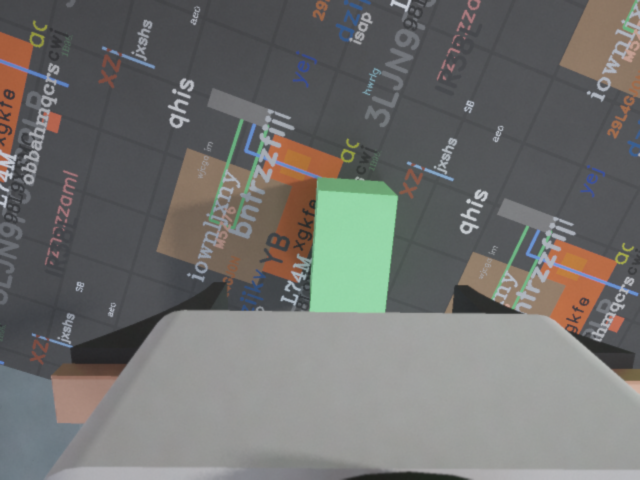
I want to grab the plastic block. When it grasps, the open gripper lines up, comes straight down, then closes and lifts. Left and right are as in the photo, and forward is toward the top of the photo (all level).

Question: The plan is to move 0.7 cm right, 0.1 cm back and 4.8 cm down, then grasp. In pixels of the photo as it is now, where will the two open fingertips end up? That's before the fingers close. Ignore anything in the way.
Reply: (262, 257) and (437, 259)

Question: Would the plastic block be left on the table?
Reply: Yes.

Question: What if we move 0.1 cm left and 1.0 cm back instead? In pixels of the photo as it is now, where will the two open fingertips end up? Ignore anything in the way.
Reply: (224, 325) and (446, 328)

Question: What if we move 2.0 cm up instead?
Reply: (215, 323) and (471, 326)

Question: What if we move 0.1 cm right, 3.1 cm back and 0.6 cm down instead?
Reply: (237, 376) and (445, 378)

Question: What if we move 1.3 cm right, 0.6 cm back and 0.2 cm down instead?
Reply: (267, 312) and (487, 315)

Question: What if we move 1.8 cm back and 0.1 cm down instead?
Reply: (230, 346) and (448, 349)

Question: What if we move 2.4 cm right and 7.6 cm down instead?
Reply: (305, 238) and (460, 240)

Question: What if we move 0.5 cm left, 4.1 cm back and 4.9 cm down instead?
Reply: (240, 345) and (406, 347)

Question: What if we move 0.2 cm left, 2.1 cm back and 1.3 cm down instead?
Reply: (230, 340) and (433, 343)
